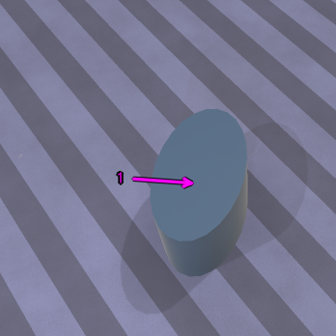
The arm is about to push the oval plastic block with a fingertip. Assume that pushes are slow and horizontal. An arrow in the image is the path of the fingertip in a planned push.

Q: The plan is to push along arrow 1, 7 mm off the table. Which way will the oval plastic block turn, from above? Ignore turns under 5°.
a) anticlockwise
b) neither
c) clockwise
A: c
